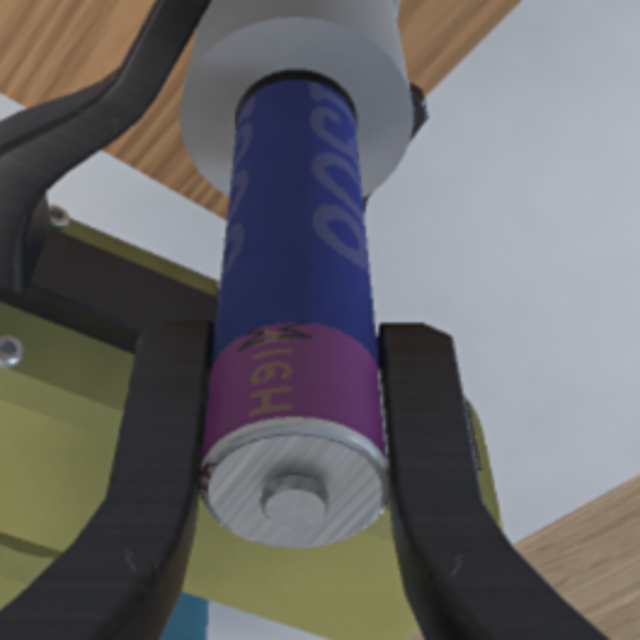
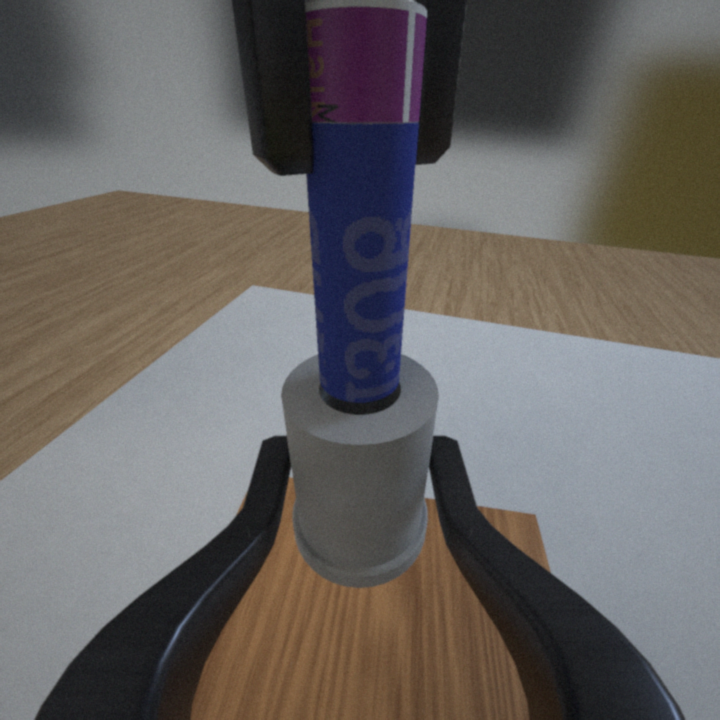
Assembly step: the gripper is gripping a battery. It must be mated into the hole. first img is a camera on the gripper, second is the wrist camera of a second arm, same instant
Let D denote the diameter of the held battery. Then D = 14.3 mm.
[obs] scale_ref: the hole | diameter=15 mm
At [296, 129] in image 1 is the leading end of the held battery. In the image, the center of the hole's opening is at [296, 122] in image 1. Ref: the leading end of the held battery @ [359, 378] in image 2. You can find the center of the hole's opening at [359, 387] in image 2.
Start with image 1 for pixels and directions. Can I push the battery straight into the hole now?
Yes. It's lined up and straight, so push it straight in.
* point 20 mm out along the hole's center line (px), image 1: [294, 226]
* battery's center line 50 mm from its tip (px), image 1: [295, 493]
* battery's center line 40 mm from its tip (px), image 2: [360, 116]
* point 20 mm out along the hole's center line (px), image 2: [359, 284]
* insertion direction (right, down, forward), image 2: [0.00, 0.83, 0.55]
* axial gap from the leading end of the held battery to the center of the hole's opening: 1.9 mm
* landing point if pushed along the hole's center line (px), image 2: [359, 386]
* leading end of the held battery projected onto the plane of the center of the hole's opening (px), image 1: [296, 121]
